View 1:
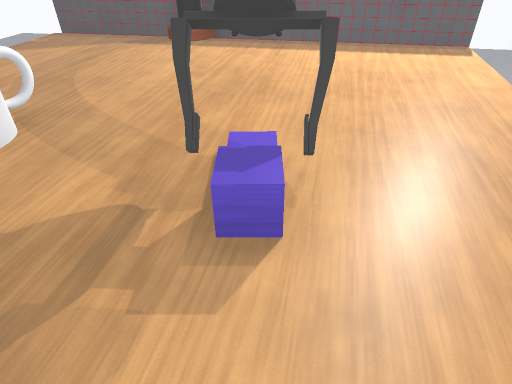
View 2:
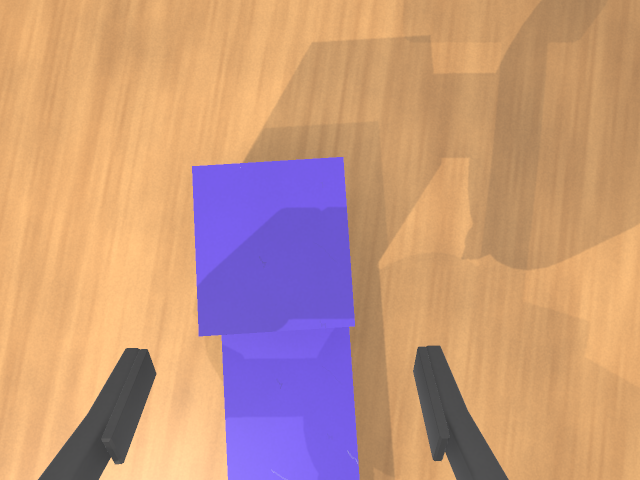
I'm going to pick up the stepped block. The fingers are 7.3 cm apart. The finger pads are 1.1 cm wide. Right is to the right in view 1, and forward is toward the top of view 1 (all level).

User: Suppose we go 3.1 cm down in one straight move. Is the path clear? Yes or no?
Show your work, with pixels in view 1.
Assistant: Path of the gripper's tip: [249, 152] to [250, 190]
Height above the table: 2.8 cm to -0.2 cm
After 2.6 cm, a finger hits the table at [305, 186].
Answer: No
